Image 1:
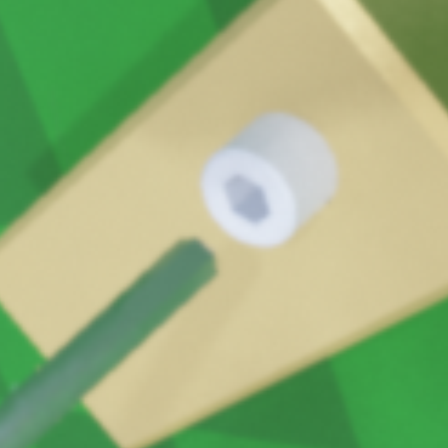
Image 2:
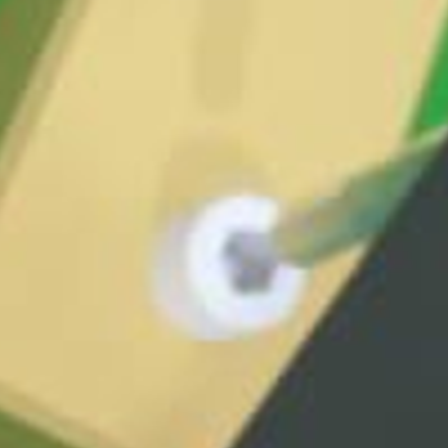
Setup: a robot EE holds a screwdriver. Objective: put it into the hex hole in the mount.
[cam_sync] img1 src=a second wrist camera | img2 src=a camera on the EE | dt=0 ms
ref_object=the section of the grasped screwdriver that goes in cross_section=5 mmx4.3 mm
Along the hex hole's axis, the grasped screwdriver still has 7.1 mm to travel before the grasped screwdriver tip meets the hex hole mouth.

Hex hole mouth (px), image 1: (245, 200)
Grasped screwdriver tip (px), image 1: (200, 254)
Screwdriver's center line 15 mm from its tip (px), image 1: (83, 362)
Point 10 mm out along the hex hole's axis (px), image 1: (170, 265)
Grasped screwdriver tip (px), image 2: (291, 240)
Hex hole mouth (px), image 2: (250, 259)
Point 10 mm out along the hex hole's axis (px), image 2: (326, 236)
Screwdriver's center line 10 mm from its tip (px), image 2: (371, 201)
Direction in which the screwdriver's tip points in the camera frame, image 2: [-0.69, 0.36, 0.62]
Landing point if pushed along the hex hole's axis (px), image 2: (238, 256)
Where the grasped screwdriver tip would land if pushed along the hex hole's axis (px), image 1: (253, 208)
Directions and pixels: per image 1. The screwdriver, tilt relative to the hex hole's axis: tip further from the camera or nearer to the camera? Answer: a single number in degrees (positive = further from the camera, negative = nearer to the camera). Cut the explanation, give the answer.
-6
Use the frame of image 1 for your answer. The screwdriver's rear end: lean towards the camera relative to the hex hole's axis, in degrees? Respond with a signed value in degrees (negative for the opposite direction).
-6
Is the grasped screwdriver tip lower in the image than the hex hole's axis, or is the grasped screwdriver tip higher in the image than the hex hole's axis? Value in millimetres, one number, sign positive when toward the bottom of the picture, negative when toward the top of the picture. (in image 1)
+1.1
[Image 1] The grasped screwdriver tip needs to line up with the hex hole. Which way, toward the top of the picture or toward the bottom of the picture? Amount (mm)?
1.1 mm up
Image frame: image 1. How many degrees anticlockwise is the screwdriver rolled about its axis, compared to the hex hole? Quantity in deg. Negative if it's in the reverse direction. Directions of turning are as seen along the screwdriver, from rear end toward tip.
-17
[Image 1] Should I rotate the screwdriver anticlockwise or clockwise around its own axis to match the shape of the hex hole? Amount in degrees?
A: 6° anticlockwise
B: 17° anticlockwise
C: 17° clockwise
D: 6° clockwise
B
